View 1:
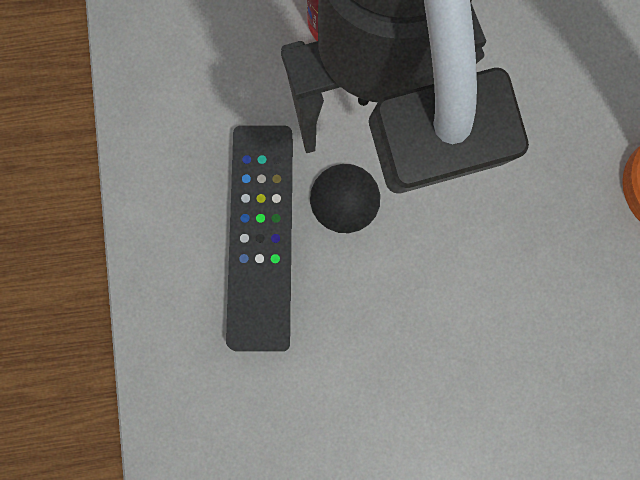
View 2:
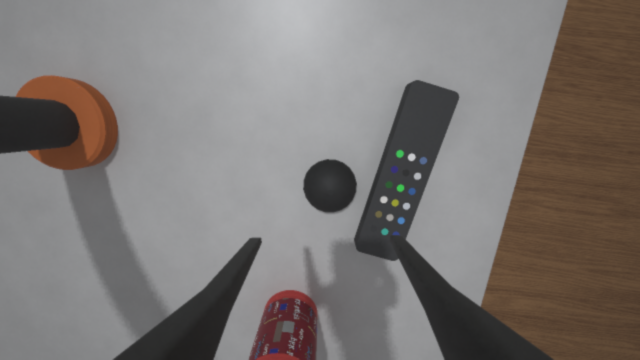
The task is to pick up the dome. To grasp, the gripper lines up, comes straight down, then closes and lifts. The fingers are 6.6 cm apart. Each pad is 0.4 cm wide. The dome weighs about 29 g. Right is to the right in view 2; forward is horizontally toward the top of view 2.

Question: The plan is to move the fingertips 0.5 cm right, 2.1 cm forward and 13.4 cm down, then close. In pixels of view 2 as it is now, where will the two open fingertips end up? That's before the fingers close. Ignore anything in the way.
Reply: (295, 163) and (363, 161)

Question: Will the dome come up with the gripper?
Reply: No.

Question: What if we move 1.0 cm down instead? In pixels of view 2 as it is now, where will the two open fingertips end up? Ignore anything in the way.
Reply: (265, 233) and (385, 231)

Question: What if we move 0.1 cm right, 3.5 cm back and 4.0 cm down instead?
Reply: (278, 263) and (374, 262)

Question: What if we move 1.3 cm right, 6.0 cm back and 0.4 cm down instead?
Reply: (291, 335) and (406, 334)
